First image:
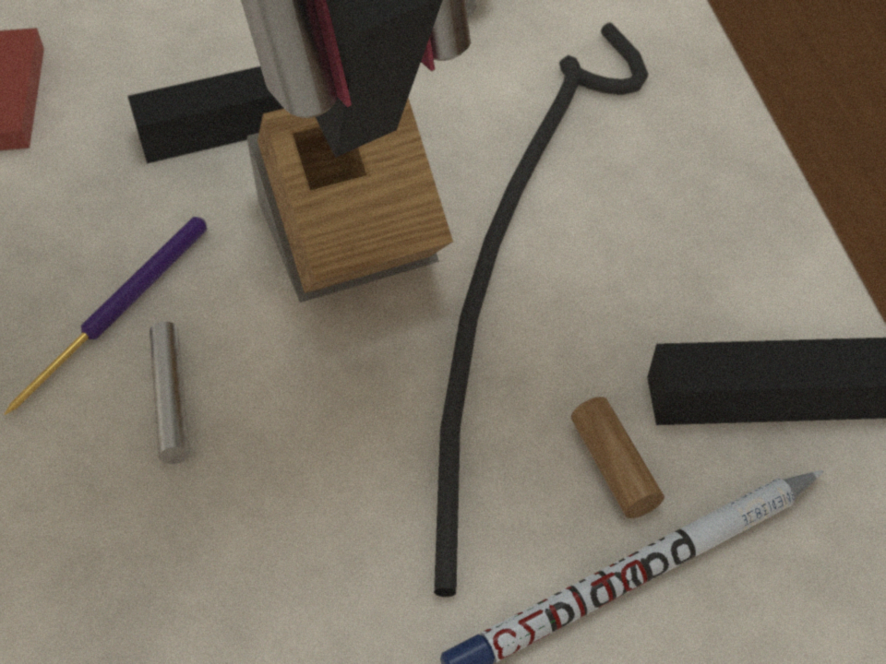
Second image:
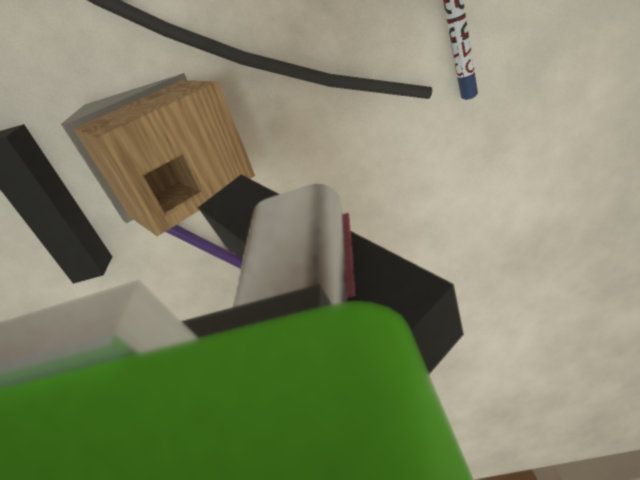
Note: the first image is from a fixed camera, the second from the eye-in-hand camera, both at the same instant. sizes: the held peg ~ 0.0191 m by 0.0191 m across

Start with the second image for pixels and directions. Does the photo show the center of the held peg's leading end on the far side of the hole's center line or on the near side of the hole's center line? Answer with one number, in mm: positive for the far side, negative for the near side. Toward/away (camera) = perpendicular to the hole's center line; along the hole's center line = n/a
0

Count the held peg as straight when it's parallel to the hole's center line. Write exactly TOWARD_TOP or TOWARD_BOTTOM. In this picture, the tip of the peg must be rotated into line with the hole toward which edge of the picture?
TOWARD_BOTTOM

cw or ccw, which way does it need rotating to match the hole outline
cw

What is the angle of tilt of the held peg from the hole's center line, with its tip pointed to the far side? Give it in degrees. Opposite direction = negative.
0.4

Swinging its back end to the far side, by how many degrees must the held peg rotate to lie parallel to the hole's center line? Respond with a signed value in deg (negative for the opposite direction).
0.4
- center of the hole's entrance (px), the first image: (330, 153)
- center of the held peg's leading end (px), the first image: (351, 113)
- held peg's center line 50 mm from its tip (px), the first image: (365, 45)
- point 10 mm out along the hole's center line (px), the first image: (333, 146)
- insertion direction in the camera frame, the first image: [-0.22, 0.07, 0.97]
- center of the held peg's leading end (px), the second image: (232, 210)
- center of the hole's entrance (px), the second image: (174, 184)
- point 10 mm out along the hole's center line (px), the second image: (184, 188)
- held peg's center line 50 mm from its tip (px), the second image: (318, 267)
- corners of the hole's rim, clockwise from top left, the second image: (144, 175), (183, 154), (202, 192), (165, 213)
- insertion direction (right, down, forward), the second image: [-0.66, -0.28, 0.69]
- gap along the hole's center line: 50 mm
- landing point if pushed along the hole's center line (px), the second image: (174, 184)
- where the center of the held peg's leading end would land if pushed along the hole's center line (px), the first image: (330, 153)

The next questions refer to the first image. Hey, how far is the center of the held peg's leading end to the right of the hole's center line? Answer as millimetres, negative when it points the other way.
0
